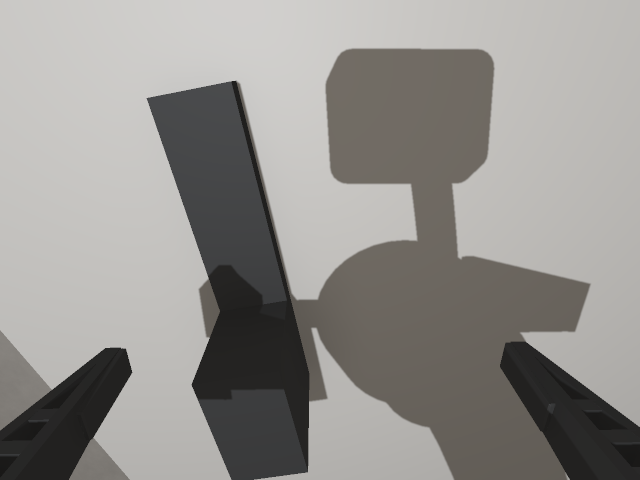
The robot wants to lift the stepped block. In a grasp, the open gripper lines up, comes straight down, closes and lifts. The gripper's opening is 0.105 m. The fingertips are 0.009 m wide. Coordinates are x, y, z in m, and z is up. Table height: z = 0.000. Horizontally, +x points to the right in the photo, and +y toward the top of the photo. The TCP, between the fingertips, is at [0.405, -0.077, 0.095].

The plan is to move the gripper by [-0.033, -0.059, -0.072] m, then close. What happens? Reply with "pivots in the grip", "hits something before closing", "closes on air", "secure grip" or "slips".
secure grip

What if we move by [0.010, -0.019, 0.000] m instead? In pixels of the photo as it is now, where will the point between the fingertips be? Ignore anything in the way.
[351, 406]

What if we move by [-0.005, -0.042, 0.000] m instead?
[303, 458]
